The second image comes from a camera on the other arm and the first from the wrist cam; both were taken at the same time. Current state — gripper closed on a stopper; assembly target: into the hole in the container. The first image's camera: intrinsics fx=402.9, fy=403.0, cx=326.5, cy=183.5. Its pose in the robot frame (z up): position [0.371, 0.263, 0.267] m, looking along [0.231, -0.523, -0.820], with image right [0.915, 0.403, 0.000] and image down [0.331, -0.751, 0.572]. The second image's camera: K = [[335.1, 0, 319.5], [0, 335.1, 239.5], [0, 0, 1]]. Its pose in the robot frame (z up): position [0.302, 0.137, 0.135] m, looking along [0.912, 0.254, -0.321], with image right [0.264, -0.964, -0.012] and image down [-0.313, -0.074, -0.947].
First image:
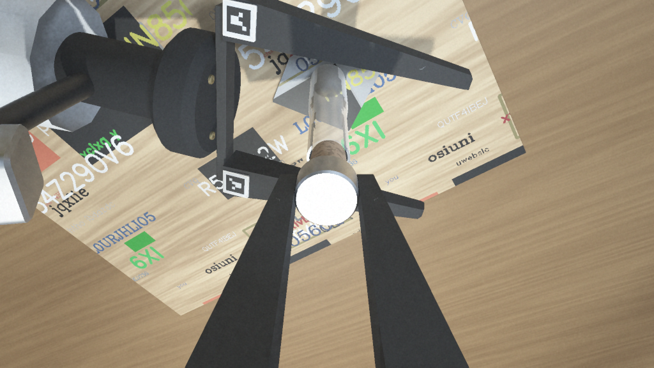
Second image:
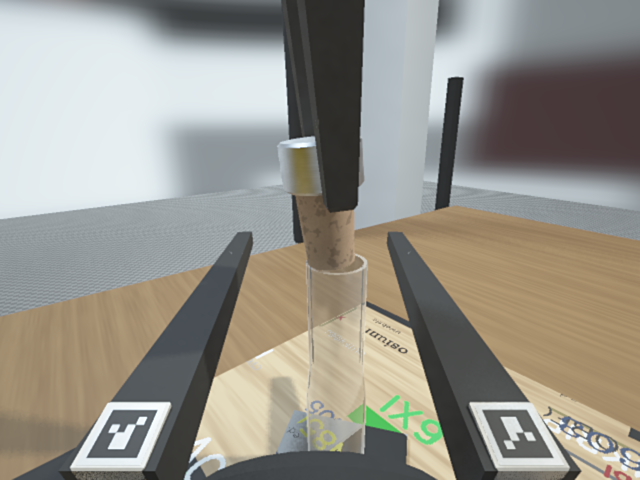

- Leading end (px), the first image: [328, 155]
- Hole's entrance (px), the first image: [328, 158]
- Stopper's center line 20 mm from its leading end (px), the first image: [327, 173]
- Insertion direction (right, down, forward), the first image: [0.00, -0.57, 0.82]
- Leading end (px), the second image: [331, 259]
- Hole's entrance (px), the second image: [336, 262]
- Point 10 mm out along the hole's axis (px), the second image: [336, 236]
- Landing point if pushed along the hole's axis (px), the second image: [331, 262]
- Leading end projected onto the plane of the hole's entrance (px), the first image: [328, 154]
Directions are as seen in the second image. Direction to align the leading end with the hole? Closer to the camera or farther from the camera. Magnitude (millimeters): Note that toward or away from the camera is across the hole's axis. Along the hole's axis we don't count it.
0.3 mm farther
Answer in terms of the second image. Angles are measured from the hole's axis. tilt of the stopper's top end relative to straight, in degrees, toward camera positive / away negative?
+2°
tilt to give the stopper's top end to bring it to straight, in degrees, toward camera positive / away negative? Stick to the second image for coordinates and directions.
-2°
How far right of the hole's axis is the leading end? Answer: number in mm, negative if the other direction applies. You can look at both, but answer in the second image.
-2.1
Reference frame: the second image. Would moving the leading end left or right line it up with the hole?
Right
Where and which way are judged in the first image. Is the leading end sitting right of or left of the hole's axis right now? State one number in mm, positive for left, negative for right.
-0.1
